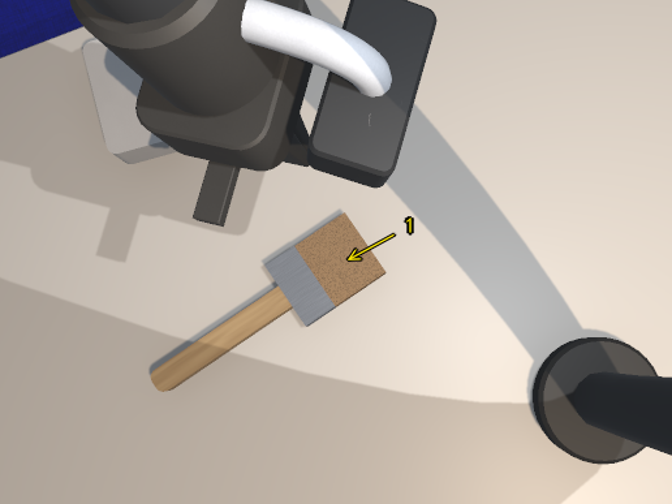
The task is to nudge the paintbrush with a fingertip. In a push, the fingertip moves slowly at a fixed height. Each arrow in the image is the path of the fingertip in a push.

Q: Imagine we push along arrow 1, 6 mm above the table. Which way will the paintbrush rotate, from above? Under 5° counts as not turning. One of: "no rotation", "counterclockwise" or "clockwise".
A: no rotation

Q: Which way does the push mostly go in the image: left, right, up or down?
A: left

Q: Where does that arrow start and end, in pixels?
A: From (393, 234) to (349, 259)
